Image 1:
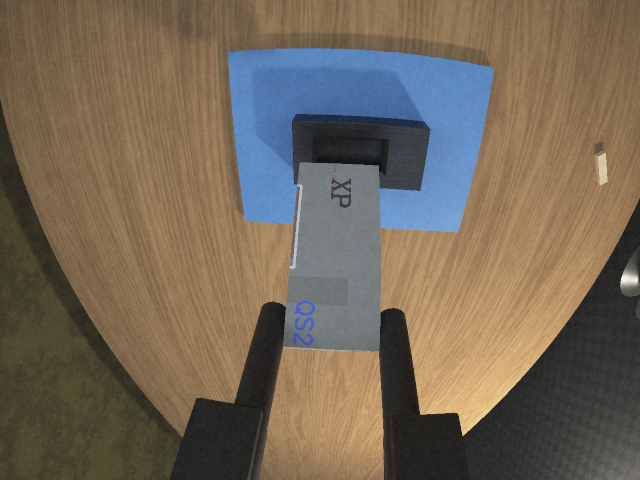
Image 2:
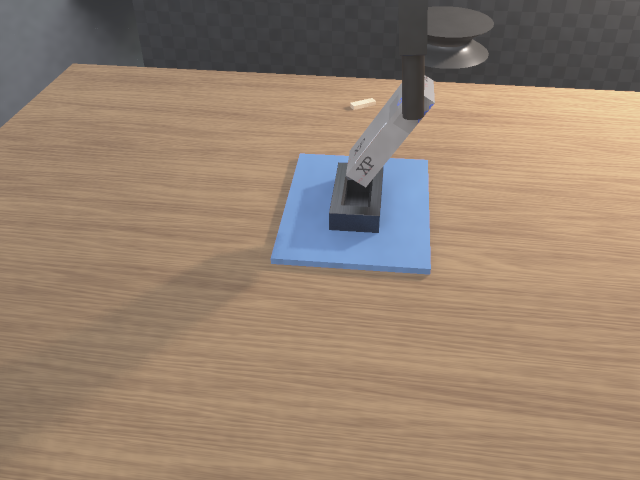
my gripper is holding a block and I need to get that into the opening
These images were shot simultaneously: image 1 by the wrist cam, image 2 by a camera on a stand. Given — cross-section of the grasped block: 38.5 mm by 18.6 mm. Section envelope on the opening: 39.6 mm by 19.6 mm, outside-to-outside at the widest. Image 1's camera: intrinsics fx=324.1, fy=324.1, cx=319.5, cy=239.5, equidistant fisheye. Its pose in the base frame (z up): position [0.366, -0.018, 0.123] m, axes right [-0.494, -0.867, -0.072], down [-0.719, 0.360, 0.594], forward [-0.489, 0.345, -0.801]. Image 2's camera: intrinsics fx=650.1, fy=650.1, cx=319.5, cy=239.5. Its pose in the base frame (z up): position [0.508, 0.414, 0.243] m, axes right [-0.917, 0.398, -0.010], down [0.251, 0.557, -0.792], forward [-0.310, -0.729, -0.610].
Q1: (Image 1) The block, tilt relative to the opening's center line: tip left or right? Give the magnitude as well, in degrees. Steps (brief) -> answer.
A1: Tip at [338, 173]
50 mm back along its center line: [335, 268]
If it were straight, that would be at [335, 229]
The difference has a component of 1.2 px left
At about 2.42 px/mm, that's 1.2 / 2.42 = 0.5 mm
Its rear end leans asin(0.5 / 50) = 1° that way, so its tip points right
Answer: 1° right
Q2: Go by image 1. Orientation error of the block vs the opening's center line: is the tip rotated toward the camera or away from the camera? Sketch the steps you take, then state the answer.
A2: Tip at [338, 173]
50 mm back along its center line: [335, 268]
If it were straight, that would be at [335, 229]
The difference has a component of 50.8 px away from the camera
At about 1.9 px/mm, that's 50.8 / 1.9 = 26.7 mm
Its rear end leans asin(26.7 / 50) = 32° that way, so its tip points toward the camera
Answer: toward
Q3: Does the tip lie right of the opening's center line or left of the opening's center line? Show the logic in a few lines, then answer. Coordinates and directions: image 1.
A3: Tip at [338, 173], opening at [350, 156]
Gap along the axis ≈ 25.2 mm
Pushed straight in, it lands at [339, 155]
Its miss has a component of 10.4 px left
Scale that way ≈ 1.73 px/mm
Offset = 10.4 / 1.73 = 6.0 mm
Answer: left
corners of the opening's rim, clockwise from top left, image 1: [316, 139], [385, 142], [382, 173], [315, 170]
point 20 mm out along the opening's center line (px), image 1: [350, 170]
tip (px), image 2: [357, 168]
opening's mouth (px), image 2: [357, 191]
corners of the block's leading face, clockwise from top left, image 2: [349, 150], [368, 162], [365, 187], [345, 175]
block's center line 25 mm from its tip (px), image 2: [375, 146]
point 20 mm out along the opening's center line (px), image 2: [357, 170]
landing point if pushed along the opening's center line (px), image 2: [356, 195]
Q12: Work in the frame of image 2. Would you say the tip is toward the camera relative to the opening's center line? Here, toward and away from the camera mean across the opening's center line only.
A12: yes
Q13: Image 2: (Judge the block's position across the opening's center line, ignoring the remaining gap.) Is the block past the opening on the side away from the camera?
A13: No
